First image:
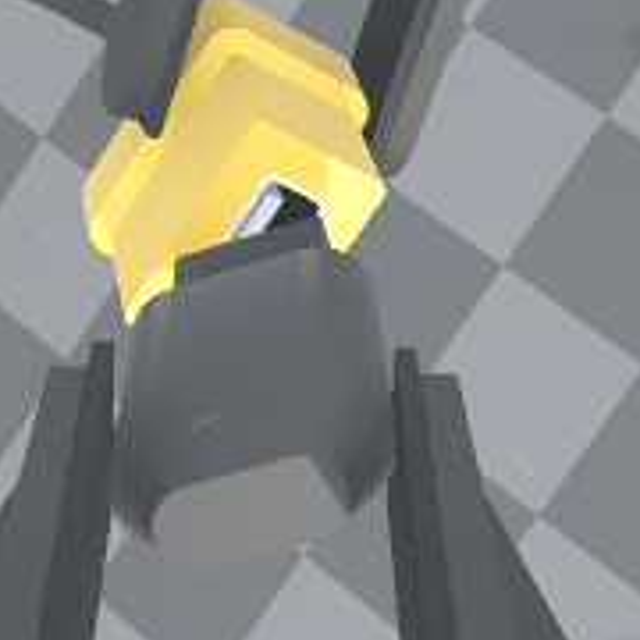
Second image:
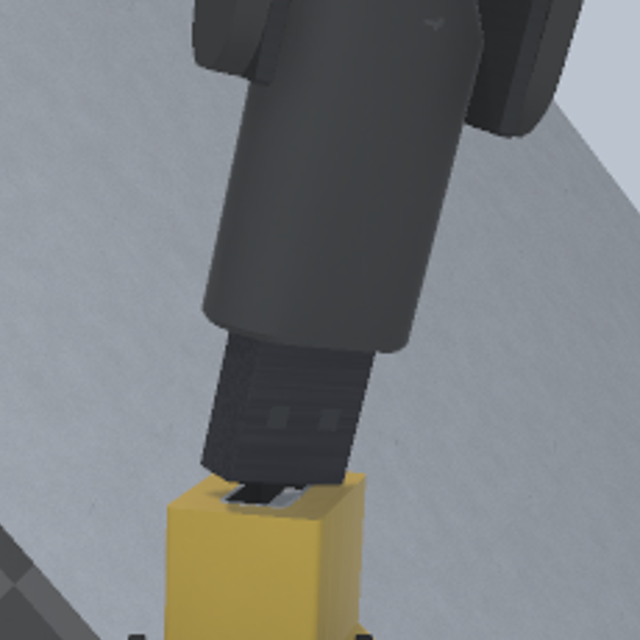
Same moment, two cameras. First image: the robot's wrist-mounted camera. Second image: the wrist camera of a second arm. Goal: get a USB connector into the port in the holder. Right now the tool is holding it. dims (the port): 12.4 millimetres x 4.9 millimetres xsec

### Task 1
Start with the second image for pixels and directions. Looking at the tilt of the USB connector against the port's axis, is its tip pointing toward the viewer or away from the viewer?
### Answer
Away
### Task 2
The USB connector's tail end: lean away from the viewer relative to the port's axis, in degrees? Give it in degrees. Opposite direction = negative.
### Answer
-3.5
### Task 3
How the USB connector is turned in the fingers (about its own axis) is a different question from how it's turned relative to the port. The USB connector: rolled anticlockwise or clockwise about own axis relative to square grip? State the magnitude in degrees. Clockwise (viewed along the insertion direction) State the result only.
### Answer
19.0° anticlockwise
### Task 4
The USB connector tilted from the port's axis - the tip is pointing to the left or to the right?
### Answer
Left
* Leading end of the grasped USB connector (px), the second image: (272,476)
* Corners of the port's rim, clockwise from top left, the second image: (223,501), (260,473), (316,478), (283,506)
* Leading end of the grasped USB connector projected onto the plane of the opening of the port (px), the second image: (271,489)
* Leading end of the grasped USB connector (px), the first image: (256,261)
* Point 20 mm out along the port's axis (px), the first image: (295,386)
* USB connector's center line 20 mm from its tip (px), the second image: (328,234)
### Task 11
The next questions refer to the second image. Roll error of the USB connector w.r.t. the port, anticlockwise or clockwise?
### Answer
Clockwise
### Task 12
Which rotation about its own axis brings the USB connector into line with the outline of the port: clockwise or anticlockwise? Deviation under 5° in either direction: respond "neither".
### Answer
Anticlockwise
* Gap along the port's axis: 1.1 mm
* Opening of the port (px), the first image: (254,254)
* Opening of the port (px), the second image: (271,489)
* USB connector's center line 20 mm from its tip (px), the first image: (253,365)
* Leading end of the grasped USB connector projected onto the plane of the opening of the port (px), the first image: (254,254)
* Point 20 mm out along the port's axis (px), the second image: (280,241)
